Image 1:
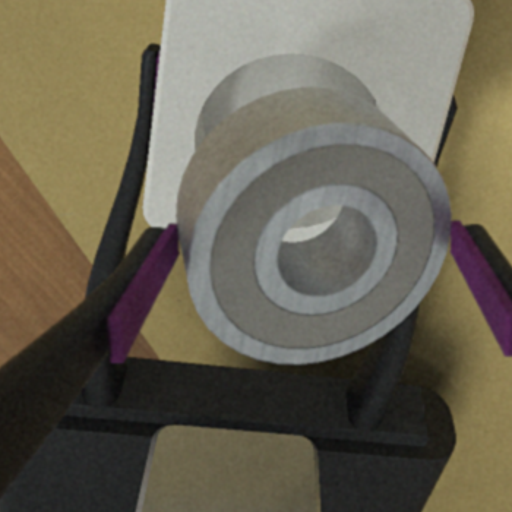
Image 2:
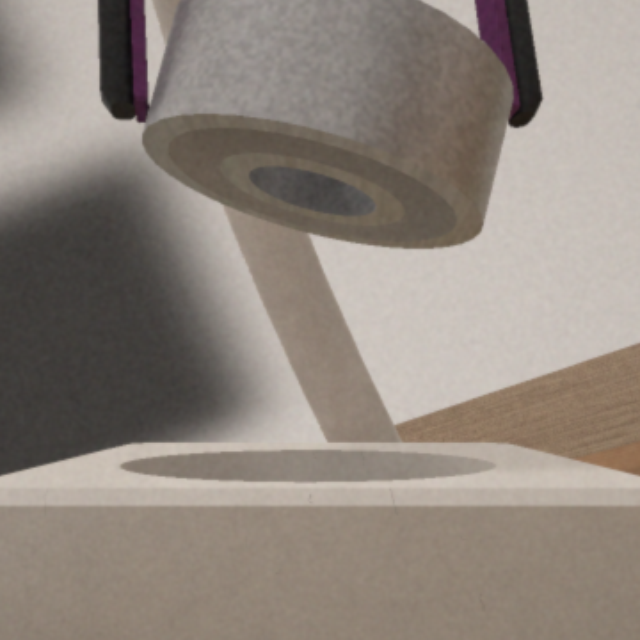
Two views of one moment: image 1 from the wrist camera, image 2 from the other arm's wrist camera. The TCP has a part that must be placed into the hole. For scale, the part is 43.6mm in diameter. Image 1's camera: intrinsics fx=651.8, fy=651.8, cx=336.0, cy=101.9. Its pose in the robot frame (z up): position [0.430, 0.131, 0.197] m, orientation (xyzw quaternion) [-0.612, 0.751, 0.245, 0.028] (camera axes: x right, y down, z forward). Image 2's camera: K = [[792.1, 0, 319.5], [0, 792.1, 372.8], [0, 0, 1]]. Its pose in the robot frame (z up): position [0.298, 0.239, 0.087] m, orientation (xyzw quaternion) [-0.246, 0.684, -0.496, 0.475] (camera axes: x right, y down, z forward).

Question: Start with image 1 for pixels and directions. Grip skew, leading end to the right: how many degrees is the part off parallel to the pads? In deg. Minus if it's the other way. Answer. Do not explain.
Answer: -16.8
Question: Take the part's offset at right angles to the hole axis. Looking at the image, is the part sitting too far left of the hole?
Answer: No
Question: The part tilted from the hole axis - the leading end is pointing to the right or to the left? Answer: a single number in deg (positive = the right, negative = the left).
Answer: -14.1
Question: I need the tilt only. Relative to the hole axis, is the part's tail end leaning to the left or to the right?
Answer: Right
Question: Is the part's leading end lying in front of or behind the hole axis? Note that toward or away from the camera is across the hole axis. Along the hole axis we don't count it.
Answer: In front
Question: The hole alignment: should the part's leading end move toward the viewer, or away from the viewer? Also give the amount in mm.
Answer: 4 mm away
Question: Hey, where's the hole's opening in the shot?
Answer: [291, 145]
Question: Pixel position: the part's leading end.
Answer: [300, 201]
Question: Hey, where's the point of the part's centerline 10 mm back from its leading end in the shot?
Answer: [316, 230]
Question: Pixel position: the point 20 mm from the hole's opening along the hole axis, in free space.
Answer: [292, 187]
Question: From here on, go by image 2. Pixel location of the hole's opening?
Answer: [308, 462]
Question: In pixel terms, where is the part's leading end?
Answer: [312, 192]
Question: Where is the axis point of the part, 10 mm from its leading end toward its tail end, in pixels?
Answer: [331, 117]
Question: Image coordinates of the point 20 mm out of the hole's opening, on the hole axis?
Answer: [308, 295]
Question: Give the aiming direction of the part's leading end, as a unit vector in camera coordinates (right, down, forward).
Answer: [-0.24, 0.97, -0.07]
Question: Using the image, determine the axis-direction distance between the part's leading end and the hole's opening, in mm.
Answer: 34
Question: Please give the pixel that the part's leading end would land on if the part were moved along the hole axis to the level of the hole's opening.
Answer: [312, 459]
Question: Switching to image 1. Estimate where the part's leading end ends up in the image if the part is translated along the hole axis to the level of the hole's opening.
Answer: [296, 128]
